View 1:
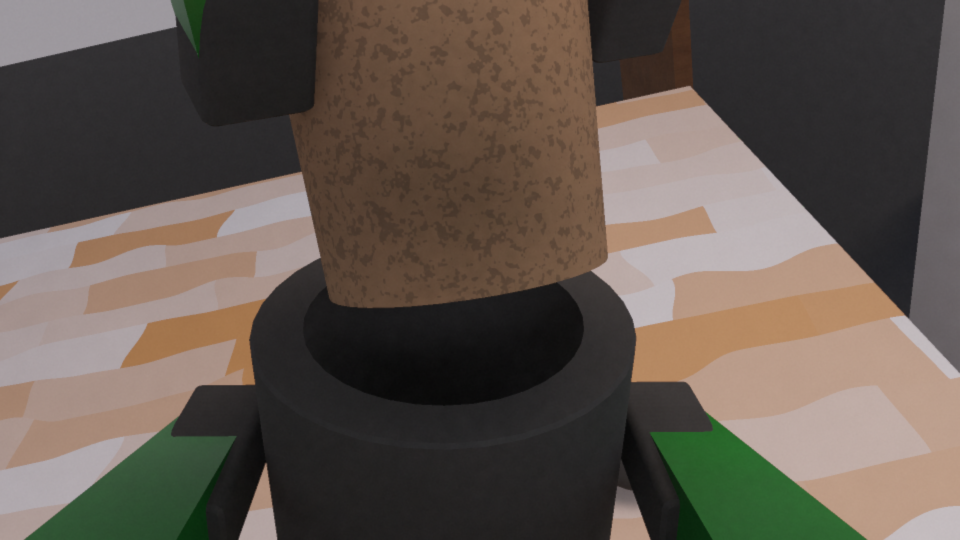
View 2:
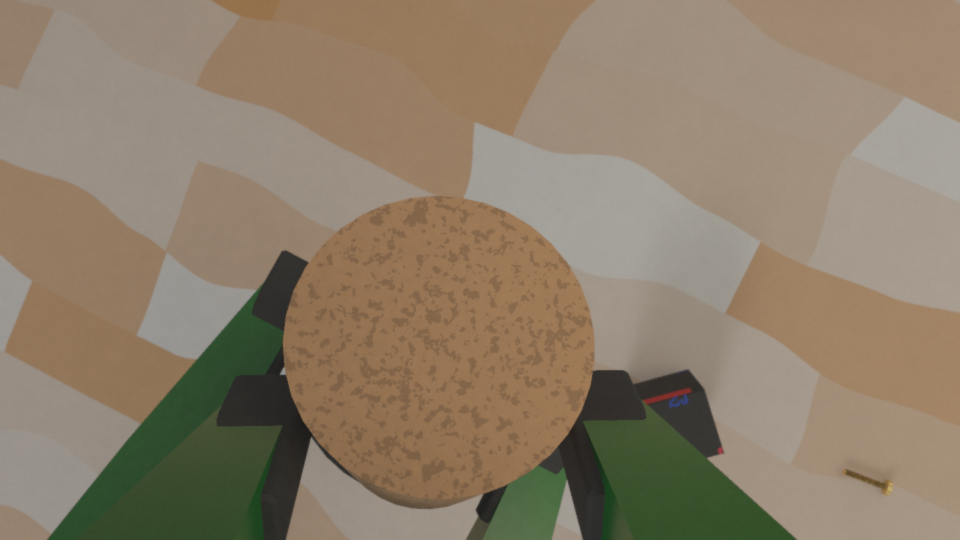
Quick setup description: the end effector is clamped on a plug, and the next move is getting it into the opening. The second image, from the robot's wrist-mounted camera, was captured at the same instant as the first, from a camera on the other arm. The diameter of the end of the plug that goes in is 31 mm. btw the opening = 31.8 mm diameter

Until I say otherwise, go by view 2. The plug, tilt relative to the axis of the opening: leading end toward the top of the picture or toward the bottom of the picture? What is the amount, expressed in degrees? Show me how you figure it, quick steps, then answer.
Leading end at (426, 410)
30 mm back along its center line: (435, 366)
If it were straight, that would be at (424, 467)
The difference has a component of 96.7 px toward the top of the picture
At about 8.31 px/mm, that's 96.7 / 8.31 = 11.6 mm
Its back end leans asin(11.6 / 30) = 23° that way, so its leading end points toward the bottom of the picture
Answer: 23 deg down
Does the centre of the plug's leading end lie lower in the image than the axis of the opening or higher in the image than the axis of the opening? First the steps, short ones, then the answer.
Leading end at (426, 410), opening at (425, 369)
Gap along the axis ≈ 8.1 mm
Pushed straight in, it lands at (426, 399)
Its miss has a component of 30.4 px toward the bottom of the picture
Scale that way ≈ 6.06 px/mm
Offset = 30.4 / 6.06 = 5.0 mm
Answer: Lower
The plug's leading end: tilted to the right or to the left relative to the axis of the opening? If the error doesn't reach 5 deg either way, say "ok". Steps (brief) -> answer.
Leading end at (426, 410)
30 mm back along its center line: (435, 366)
If it were straight, that would be at (424, 467)
The difference has a component of 11.0 px to the right
At about 8.4 px/mm, that's 11.0 / 8.4 = 1.3 mm
Its back end leans asin(1.3 / 30) = 2° that way, so its leading end points to the left
Answer: ok
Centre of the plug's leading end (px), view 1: (468, 274)
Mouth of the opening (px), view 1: (444, 317)
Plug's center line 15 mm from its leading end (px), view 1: (446, 131)
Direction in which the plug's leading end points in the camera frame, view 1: [0.15, 0.98, 0.14]
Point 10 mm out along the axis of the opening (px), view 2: (425, 380)
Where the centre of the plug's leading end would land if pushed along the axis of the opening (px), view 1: (467, 338)
